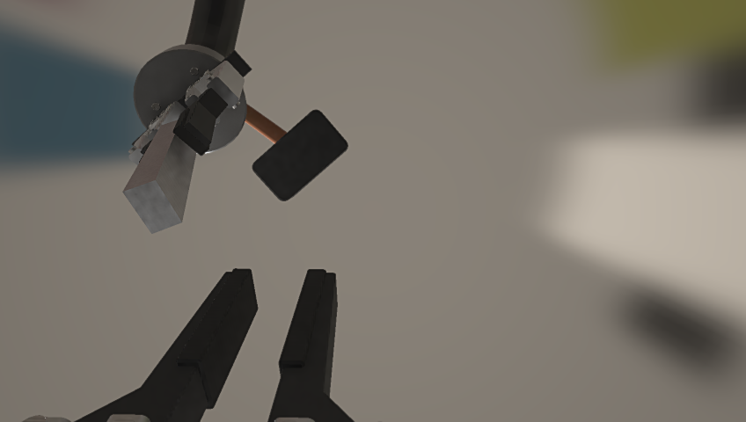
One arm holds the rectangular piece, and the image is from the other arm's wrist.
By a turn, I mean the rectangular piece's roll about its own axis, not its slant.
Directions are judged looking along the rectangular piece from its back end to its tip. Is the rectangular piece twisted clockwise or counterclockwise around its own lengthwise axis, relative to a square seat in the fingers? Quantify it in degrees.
Counterclockwise, 22°

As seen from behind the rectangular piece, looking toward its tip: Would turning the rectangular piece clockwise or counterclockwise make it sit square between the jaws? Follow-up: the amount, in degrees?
Clockwise, 22°

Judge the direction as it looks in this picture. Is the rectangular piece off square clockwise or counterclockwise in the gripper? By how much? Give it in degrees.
Clockwise, 22°

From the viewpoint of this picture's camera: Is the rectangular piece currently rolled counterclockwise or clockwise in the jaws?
Clockwise
